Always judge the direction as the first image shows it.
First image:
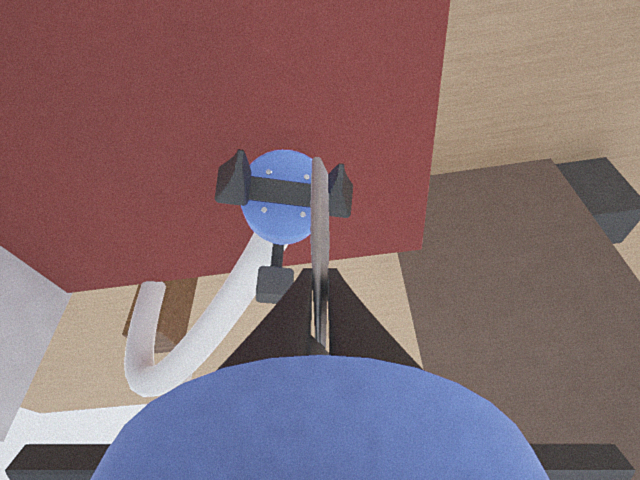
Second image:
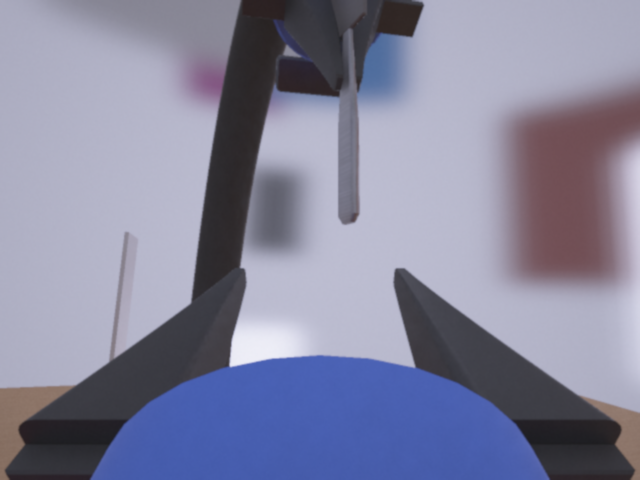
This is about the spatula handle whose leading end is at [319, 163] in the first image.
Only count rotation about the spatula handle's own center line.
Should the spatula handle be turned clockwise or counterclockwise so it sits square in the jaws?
Clockwise
